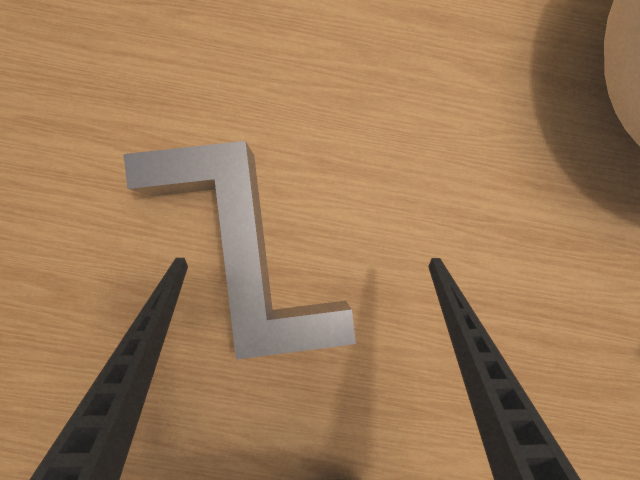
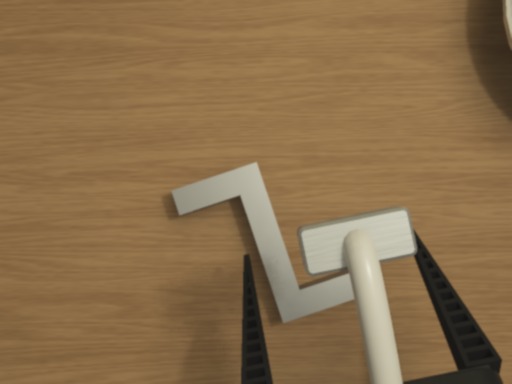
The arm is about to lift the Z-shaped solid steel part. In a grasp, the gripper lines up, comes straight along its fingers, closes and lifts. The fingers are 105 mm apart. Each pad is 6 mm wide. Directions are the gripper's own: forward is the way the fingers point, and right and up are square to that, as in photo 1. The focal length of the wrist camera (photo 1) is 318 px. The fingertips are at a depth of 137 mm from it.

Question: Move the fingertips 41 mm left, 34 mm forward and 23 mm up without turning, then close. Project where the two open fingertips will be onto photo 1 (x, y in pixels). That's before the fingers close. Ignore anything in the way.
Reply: [100, 170] and [334, 172]

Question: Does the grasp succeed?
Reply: No.
